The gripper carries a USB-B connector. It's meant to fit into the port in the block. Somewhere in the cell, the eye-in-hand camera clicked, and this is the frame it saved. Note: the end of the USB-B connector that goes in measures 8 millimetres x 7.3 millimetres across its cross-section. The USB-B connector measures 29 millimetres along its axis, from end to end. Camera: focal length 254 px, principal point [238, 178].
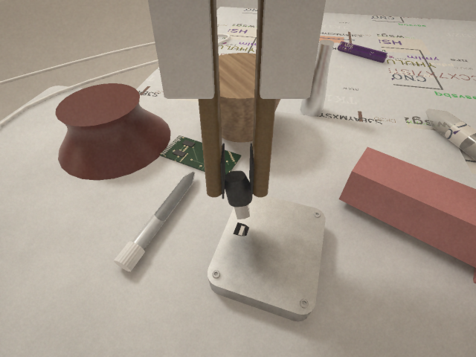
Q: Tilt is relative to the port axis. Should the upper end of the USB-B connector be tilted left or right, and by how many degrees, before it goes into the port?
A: Right, 8.8 degrees
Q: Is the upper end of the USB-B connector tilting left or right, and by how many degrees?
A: Left, 8.8 degrees
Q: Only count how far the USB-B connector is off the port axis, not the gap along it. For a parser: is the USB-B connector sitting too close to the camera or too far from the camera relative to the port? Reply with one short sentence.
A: It is too far from the camera.
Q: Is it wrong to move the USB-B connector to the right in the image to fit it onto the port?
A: Yes
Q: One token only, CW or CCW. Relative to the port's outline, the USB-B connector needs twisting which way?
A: CW
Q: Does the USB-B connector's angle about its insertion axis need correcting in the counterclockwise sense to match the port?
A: No.
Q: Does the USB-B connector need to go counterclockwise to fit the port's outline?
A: No
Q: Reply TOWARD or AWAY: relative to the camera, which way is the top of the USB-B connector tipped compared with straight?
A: AWAY
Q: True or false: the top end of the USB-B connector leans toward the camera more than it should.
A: False
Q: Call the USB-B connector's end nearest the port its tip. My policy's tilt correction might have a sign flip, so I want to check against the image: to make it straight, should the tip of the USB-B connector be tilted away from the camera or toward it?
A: The tip should be tilted away from the camera.
